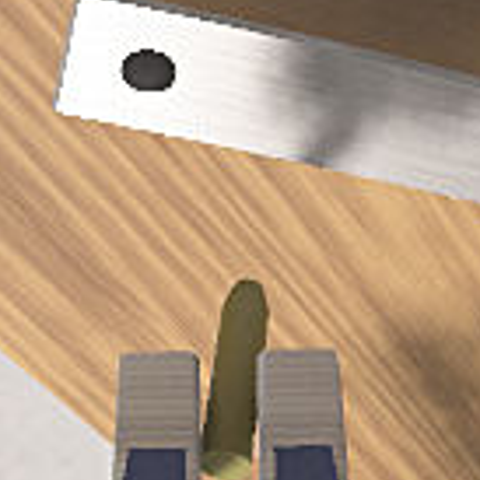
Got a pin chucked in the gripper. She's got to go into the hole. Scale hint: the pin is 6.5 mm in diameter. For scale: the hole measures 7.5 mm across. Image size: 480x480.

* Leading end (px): (248, 289)
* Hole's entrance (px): (148, 71)
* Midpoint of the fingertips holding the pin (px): (229, 386)
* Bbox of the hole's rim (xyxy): [119, 49, 177, 93]
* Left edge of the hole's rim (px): (119, 69)
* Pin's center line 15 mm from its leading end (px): (236, 375)
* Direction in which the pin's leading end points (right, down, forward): [0.14, -0.73, 0.66]
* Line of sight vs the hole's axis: 39 degrees
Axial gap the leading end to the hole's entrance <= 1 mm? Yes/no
No
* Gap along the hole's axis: 13.4 mm
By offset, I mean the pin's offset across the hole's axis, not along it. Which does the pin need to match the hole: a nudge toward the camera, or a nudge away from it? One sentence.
It needs a nudge toward the camera.
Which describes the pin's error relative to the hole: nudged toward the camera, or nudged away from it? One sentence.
It's nudged away from the camera.
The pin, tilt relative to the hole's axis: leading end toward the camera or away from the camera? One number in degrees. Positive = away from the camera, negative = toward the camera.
1
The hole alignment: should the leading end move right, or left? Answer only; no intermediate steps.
Left
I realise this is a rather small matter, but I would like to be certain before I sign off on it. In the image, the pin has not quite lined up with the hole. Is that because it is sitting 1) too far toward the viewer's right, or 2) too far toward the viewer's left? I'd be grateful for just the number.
1
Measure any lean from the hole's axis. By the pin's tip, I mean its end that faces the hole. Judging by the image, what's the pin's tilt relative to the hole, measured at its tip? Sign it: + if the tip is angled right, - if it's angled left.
4°
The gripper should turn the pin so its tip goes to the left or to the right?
So the tip goes to the left.
